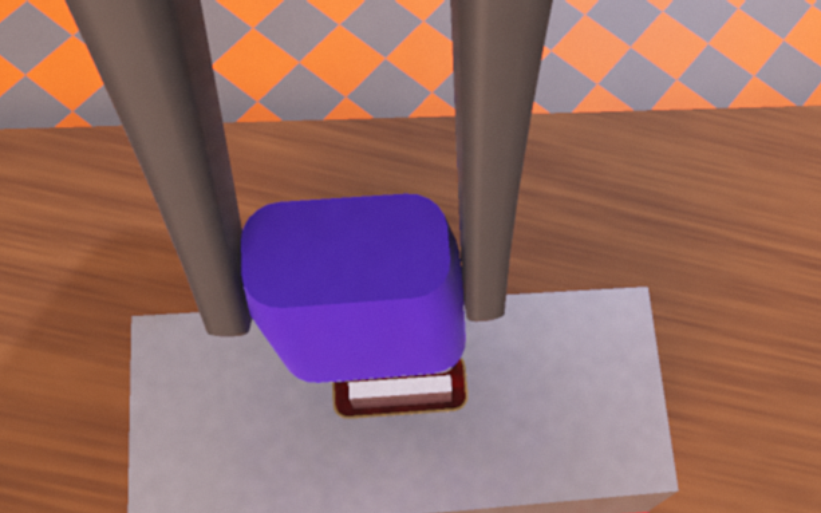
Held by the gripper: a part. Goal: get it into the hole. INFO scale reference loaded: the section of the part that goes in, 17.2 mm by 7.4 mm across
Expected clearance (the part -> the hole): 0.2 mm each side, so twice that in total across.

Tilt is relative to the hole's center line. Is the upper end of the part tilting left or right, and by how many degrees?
Left, 3 degrees
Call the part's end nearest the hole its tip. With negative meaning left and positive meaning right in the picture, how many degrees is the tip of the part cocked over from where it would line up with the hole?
3°
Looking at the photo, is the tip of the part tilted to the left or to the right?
To the right.
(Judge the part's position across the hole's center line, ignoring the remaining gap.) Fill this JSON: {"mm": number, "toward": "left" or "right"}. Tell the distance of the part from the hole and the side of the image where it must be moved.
{"mm": 1.6, "toward": "right"}
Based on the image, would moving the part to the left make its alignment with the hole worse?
Yes
